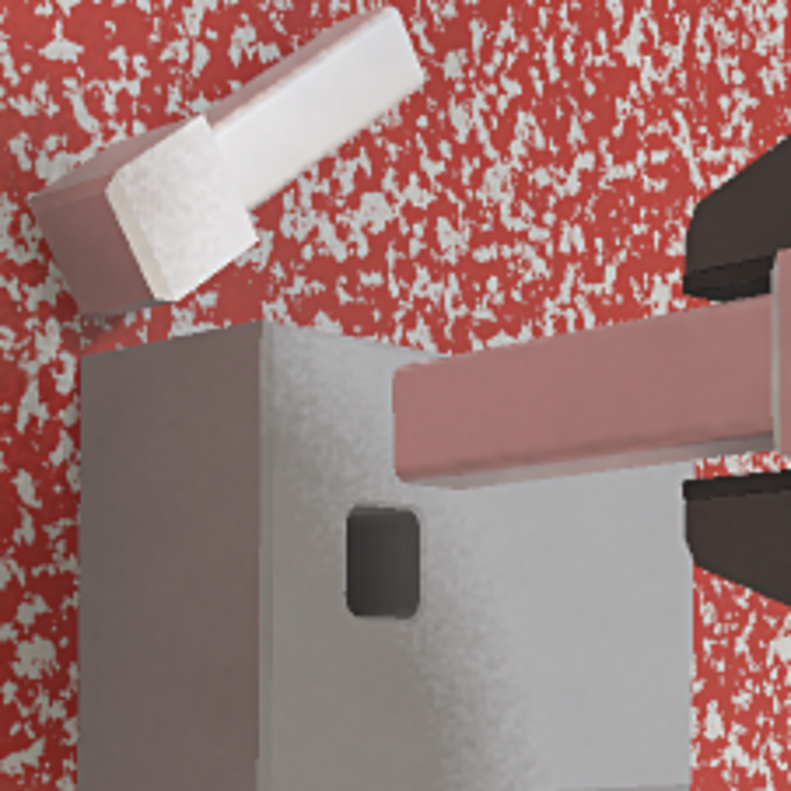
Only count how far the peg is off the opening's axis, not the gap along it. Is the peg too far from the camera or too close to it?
Too close to the camera, by 13.6 mm.

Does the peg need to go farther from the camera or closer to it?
Farther from the camera, by 13.6 mm.

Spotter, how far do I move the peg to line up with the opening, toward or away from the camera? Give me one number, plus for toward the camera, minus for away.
-13.6 mm

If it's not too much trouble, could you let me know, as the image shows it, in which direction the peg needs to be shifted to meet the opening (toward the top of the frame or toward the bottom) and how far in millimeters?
Toward the bottom of the frame, 9.4 mm

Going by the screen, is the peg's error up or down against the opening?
The error is up on the screen.
